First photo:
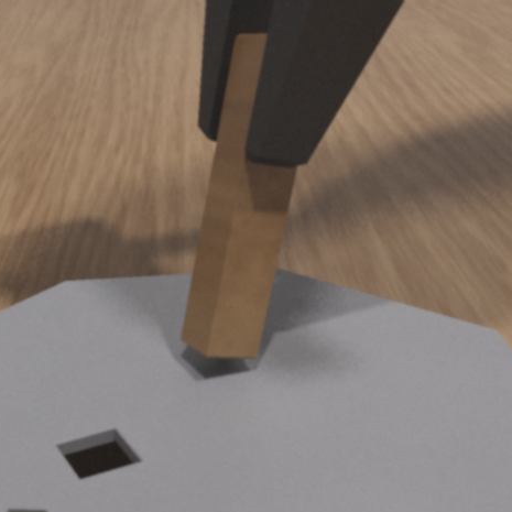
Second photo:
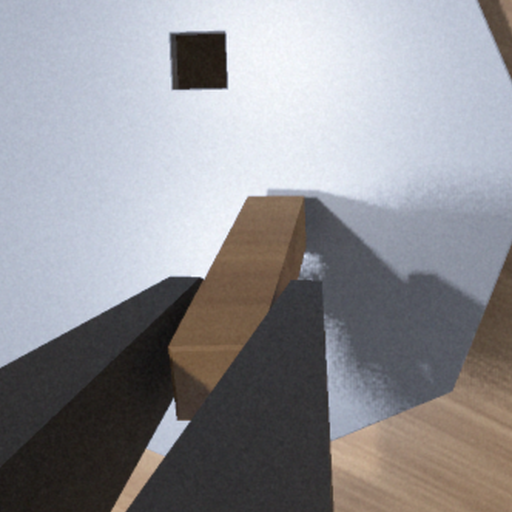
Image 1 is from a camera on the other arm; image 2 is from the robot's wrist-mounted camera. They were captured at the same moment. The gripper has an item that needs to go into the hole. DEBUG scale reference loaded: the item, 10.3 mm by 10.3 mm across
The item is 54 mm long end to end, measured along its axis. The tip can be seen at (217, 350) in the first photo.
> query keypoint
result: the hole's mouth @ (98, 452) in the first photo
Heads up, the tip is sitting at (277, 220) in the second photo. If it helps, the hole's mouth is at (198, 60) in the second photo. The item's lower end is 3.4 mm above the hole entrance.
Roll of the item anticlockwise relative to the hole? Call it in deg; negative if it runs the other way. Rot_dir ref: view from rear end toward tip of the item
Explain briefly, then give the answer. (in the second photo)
Across its tip, its midline runs from (252, 220) to (303, 220)
Matched to the hole, that would run from (252, 221) to (303, 219)
So it's rolled about 2° clockwise
So: -2
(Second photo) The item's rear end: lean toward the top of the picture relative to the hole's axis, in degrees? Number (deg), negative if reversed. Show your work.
Tip at (277, 220)
50 mm back along its center line: (222, 368)
If it were straight, that would be at (158, 265)
The difference has a component of 105.9 px toward the bottom of the picture
At about 8.09 px/mm, that's 105.9 / 8.09 = 13.1 mm
Its rear end leans asin(13.1 / 50) = 15° that way, so its tip points toward the top of the picture
So: -15
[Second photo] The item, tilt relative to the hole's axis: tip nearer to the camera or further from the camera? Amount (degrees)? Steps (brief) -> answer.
Tip at (277, 220)
50 mm back along its center line: (222, 368)
If it were straight, that would be at (158, 265)
The difference has a component of 54.6 px nearer to the camera
At about 8.03 px/mm, that's 54.6 / 8.03 = 6.8 mm
Its rear end leans asin(6.8 / 50) = 8° that way, so its tip points further from the camera
So: further, 8°
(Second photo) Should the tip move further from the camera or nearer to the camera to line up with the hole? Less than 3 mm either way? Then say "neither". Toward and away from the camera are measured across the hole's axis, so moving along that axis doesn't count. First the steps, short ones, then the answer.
The second photo: tip at (277, 220), hole at (198, 60)
The first photo: tip at (217, 350), hole at (98, 452)
Let g be the gap along the axis, d the offset away from the second photo's camera, and s the offset downward in the second photo
s ≈ 30.2 mm
In the second photo it looks -20.3 mm out along the axis: 0.38 g + 0.89 d - 0.24 s = -20.3
In the first photo it looks 17.3 mm out along the axis: 0.82 g - 0.54 d + 0.19 s = 17.3
Solving: g = 3.5 mm, d = -16.1 mm
So: further
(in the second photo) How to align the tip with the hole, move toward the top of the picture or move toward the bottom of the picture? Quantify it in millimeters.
up, 30.2 mm
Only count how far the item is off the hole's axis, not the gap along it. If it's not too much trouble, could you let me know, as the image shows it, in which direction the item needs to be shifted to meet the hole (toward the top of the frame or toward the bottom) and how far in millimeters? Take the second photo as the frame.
Toward the top of the frame, 30.2 mm
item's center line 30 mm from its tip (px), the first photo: (250, 184)
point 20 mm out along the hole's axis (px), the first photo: (91, 343)
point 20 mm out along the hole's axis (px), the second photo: (150, 47)
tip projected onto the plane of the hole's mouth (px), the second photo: (282, 218)
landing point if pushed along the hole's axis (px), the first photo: (217, 366)
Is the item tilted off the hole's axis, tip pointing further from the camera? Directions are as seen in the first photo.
no
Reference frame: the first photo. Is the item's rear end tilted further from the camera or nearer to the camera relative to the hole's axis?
further
